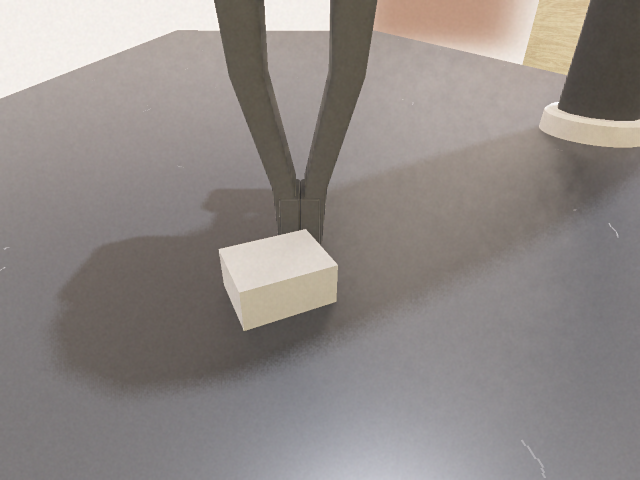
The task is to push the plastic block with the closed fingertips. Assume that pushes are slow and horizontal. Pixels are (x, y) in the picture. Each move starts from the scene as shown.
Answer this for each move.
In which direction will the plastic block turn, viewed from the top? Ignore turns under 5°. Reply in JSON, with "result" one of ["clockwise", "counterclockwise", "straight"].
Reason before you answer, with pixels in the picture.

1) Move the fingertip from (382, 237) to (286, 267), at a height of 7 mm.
Center of mass: (277, 275)
Looking along the push, its line passes 6 mm right of the center of mass.
Pushing on the right turns it counterclockwise.
Answer: {"result": "counterclockwise"}

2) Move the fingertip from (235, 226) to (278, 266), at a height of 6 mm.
Center of mass: (277, 275)
Looking along the push, its line passes 6 mm left of the center of mass.
Pushing on the left turns it clockwise.
Answer: {"result": "clockwise"}
